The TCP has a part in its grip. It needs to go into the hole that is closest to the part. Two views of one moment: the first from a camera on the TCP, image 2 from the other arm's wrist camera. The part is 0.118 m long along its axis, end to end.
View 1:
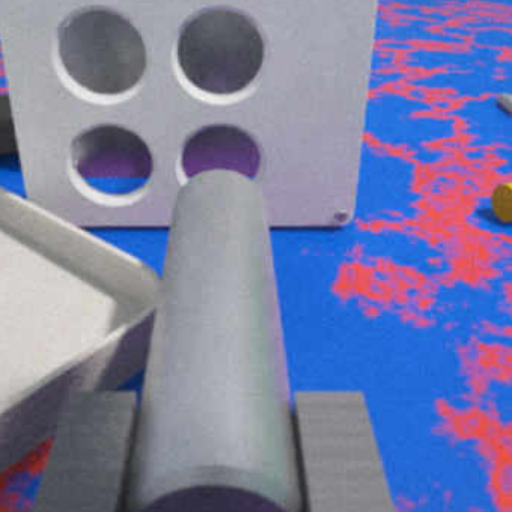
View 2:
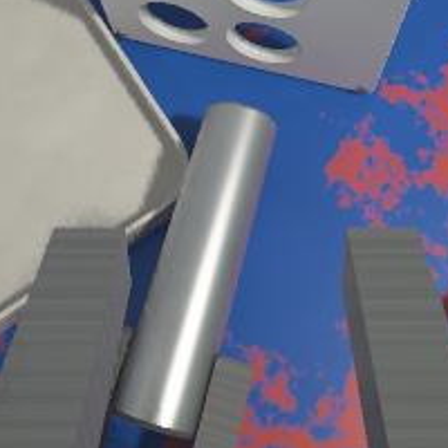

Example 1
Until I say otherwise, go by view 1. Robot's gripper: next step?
It's lined up and straight, so push it straight in.

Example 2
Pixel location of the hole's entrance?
(221, 165)

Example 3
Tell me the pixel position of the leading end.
(219, 208)

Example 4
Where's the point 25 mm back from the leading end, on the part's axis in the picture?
(219, 247)

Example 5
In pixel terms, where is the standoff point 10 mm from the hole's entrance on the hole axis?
(221, 176)

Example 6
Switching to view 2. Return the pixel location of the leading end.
(242, 115)

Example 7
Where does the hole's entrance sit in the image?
(263, 43)

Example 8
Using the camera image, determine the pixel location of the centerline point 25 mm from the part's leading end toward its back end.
(226, 170)

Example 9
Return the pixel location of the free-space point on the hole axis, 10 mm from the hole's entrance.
(258, 62)

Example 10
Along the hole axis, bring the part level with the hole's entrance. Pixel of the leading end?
(262, 43)

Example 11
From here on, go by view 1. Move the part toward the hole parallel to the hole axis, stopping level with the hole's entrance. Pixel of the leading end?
(220, 165)

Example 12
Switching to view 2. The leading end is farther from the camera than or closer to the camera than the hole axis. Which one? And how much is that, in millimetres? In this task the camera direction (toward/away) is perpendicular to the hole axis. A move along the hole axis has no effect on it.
0.2 mm closer
